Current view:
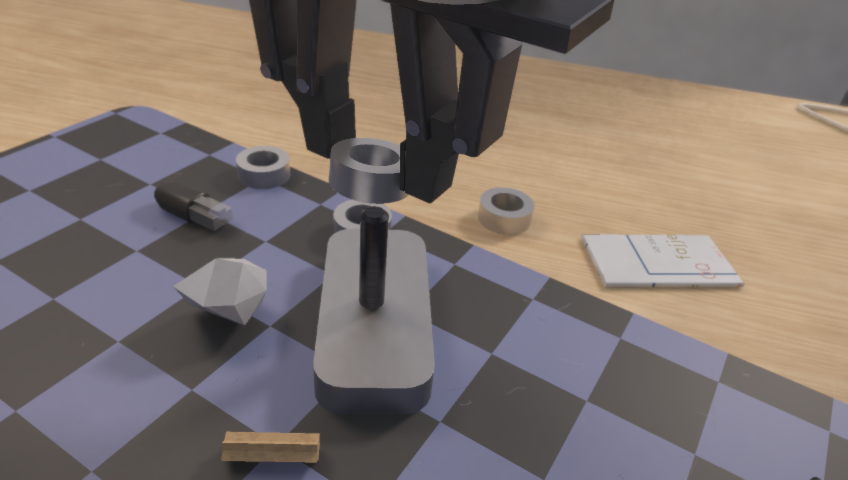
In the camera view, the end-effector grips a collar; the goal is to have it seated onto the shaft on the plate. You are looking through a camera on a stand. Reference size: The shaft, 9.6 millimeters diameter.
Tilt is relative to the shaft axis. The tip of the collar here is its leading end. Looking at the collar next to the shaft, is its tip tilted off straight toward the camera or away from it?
Its tip is tilted off toward the camera.
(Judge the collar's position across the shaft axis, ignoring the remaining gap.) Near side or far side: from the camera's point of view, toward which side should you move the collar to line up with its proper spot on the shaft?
Far side
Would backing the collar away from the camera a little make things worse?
No
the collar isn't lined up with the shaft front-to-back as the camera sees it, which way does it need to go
back, away from the camera
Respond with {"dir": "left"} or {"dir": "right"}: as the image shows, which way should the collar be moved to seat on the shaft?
{"dir": "right"}
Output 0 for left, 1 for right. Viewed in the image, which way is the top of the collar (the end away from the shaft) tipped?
1
